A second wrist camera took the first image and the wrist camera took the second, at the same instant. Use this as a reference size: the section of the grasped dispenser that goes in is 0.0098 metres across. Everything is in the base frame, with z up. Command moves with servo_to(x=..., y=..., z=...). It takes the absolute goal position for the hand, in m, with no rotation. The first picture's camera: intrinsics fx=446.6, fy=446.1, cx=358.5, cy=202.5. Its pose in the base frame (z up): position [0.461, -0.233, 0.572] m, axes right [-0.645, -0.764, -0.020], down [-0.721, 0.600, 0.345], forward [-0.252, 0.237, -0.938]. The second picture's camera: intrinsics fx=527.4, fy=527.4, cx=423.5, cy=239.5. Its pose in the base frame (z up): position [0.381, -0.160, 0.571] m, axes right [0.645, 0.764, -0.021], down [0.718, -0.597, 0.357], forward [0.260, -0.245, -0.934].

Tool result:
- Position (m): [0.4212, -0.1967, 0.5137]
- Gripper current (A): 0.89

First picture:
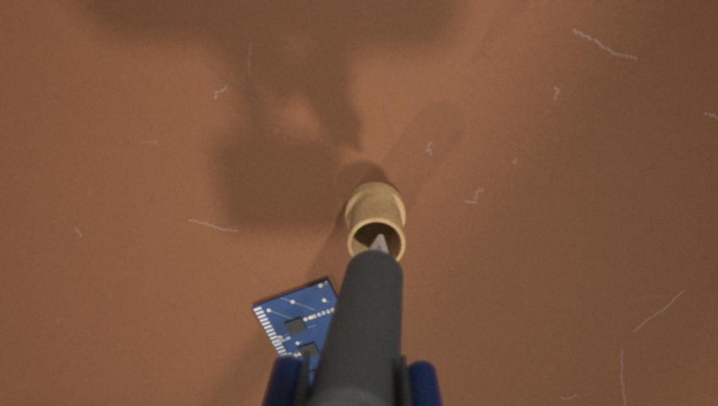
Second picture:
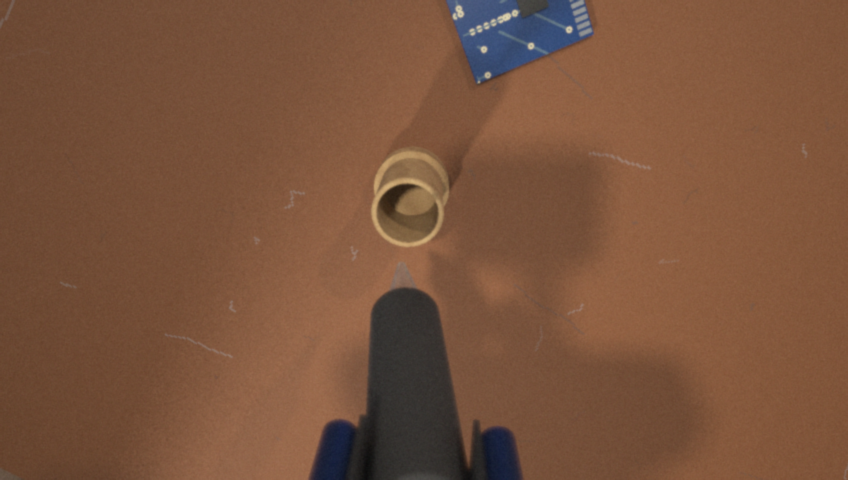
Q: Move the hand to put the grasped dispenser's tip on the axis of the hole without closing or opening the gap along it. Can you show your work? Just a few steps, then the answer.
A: Now at [0.4212, -0.1967, 0.5137]
Move by [-0.0063, 0.0066, 0.0000]
x: 0.4212 - 0.0063 = 0.4149
y: -0.1967 + 0.0066 = -0.1901
z: 0.5137 + 0.0000 = 0.5137
Answer: servo_to(x=0.4149, y=-0.1901, z=0.5137)
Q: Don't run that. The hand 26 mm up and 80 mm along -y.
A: servo_to(x=0.4212, y=-0.2767, z=0.5397)
